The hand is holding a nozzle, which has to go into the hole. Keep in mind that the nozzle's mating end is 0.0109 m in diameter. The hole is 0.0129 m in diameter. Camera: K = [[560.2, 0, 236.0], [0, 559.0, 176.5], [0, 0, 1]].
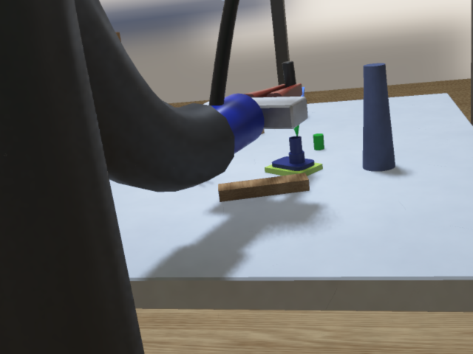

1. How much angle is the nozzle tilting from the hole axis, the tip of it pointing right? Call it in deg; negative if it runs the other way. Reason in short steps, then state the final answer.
Tip at [297, 135]
50 mm back along its center line: [292, 95]
If it were straight, that would be at [293, 95]
The difference has a component of 1.6 px left
At about 0.83 px/mm, that's 1.6 / 0.83 = 1.9 mm
Its top leans asin(1.9 / 50) = 2° that way, so its tip points right
Final answer: 2
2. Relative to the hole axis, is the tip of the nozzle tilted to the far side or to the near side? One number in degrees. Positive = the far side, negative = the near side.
0
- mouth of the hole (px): [295, 137]
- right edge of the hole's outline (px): [300, 137]
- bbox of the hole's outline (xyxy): [289, 136, 300, 138]
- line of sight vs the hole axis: 76°
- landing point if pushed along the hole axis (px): [297, 136]
